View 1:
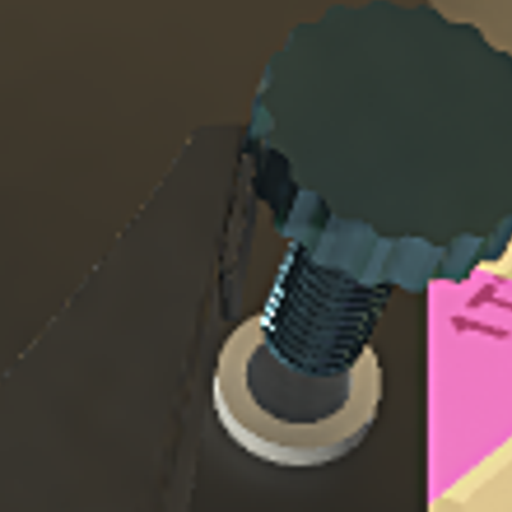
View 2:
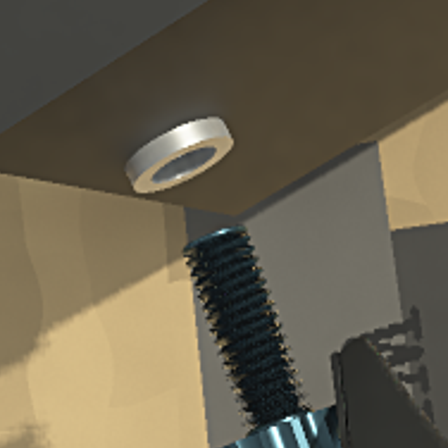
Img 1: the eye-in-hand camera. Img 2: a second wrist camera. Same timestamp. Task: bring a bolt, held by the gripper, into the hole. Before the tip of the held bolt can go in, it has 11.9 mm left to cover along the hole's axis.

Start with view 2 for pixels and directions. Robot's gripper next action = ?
Tilt the bolt's tail end 7 degrees to the right, pivoting on its tip. Move the bolt 0.8 mm to the right and 2.3 mm away from the viewer. Then guide it straight in.
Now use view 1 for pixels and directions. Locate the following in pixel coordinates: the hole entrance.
(299, 377)
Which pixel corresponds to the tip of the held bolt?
(312, 332)
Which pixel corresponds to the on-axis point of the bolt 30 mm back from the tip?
(398, 141)
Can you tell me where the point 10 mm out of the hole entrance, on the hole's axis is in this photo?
(310, 321)
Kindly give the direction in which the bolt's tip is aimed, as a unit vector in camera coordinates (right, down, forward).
[-0.24, 0.53, 0.81]
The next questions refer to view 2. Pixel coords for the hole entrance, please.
(184, 165)
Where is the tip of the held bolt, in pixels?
(214, 238)
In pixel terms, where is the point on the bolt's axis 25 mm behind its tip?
(276, 414)
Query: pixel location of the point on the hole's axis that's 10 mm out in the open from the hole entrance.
(214, 226)
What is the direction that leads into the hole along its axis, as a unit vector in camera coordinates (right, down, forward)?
[-0.45, -0.84, 0.30]
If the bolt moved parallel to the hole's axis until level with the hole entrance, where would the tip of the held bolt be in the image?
(177, 163)
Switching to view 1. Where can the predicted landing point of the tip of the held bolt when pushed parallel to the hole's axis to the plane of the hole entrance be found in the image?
(298, 399)
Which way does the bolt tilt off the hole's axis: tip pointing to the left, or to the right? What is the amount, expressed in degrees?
left, 7 degrees
